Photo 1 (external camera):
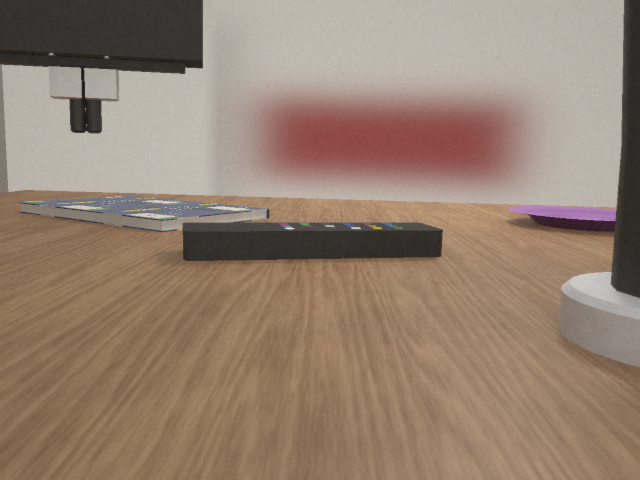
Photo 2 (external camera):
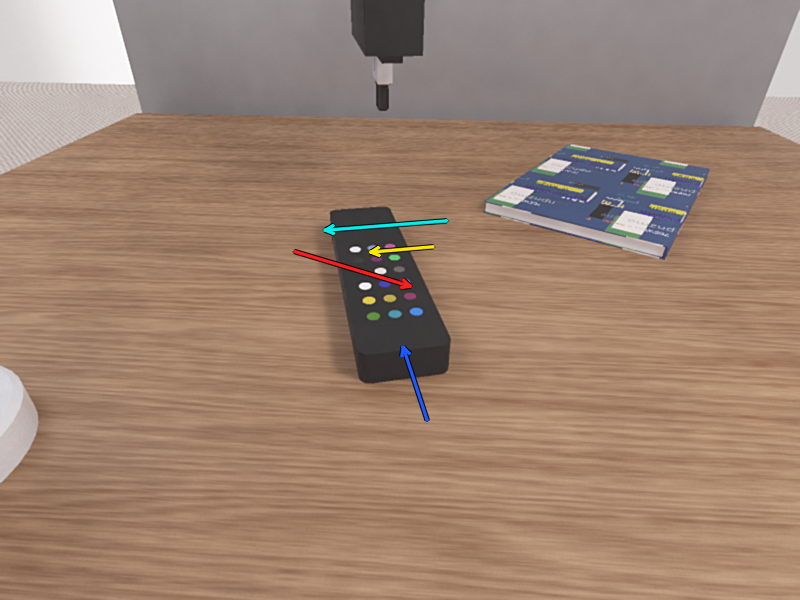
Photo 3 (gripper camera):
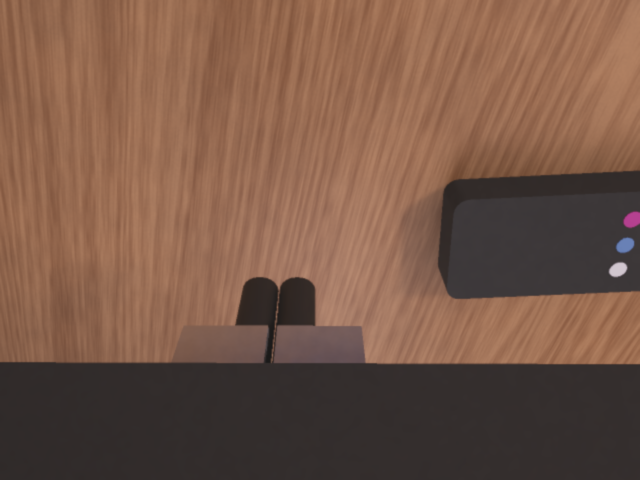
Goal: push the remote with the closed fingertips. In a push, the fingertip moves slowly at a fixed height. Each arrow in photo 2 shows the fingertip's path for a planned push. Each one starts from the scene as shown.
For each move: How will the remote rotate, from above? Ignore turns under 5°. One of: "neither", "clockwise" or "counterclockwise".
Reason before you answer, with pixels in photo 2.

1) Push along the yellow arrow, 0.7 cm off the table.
Center of mass: [377, 275]
Path: [432, 246] to [371, 252]
Looking along the push, its line passes 3.7 cm right of the center of mass.
Pushing on the right turns it counterclockwise.
Answer: counterclockwise

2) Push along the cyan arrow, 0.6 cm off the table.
Center of mass: [377, 275]
Path: [446, 220] to [325, 230]
Looking along the push, its line passes 8.3 cm right of the center of mass.
Pushing on the right turns it counterclockwise.
Answer: counterclockwise
